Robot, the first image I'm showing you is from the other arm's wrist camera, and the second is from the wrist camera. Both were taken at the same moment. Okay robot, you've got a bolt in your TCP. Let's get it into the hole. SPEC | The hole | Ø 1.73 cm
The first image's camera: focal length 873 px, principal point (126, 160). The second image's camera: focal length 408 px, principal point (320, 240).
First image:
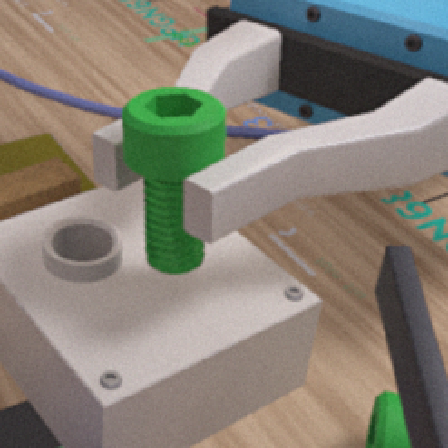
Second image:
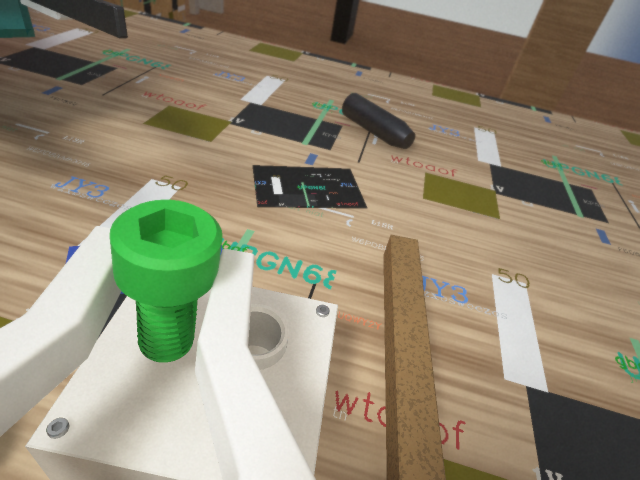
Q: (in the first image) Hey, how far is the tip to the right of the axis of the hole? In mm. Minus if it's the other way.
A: 25.0

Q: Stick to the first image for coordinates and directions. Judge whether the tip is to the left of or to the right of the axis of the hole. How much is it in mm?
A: right, 25.0 mm

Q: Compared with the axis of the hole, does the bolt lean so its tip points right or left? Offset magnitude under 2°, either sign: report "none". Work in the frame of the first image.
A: right

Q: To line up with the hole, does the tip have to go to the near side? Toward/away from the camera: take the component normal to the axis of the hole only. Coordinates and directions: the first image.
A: no

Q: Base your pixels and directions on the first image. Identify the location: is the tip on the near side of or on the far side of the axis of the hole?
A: near side

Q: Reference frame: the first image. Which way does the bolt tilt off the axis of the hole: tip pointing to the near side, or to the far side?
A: near side

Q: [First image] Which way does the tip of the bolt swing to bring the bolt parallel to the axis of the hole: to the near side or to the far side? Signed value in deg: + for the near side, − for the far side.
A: -3
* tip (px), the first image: (174, 257)
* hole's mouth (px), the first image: (82, 239)
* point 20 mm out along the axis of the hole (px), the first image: (83, 179)
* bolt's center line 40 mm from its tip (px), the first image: (173, 122)
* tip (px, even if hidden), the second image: (166, 340)
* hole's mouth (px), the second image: (255, 330)
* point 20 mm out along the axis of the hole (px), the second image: (258, 289)
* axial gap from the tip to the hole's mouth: 4.3 mm
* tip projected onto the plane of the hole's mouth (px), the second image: (167, 349)
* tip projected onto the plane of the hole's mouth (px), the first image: (173, 270)

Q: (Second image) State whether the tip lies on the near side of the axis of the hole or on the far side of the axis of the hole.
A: near side

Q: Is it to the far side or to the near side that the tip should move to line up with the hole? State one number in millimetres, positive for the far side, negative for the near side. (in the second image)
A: 4.4
